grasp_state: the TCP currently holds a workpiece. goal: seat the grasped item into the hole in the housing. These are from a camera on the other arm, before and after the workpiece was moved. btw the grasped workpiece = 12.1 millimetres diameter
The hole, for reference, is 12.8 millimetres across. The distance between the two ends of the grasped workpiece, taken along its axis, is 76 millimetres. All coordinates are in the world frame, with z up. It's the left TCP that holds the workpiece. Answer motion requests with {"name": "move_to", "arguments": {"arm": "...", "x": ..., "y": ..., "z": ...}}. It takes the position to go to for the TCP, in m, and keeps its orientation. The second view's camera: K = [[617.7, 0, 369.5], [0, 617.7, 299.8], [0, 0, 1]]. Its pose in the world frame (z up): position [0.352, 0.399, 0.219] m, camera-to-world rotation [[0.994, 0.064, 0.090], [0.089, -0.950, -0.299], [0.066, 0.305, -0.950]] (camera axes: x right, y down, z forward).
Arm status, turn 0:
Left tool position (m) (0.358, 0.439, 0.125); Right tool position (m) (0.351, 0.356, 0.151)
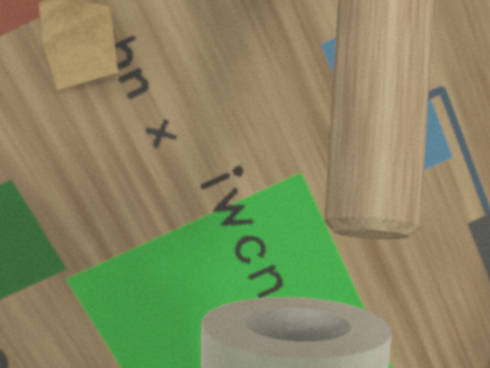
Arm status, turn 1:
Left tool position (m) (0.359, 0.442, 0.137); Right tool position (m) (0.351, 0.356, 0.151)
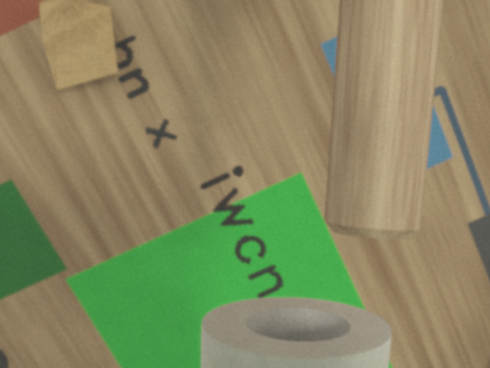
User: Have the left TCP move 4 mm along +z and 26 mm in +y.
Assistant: {"name": "move_to", "arguments": {"arm": "left", "x": 0.359, "y": 0.468, "z": 0.141}}

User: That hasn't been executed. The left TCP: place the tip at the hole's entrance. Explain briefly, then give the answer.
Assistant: Now at (0.359, 0.442, 0.137)
Move by (-0.008, -0.011, 0.005)
x: 0.359 - 0.008 = 0.351
y: 0.442 - 0.011 = 0.431
z: 0.137 + 0.005 = 0.142
Answer: {"name": "move_to", "arguments": {"arm": "left", "x": 0.351, "y": 0.431, "z": 0.142}}
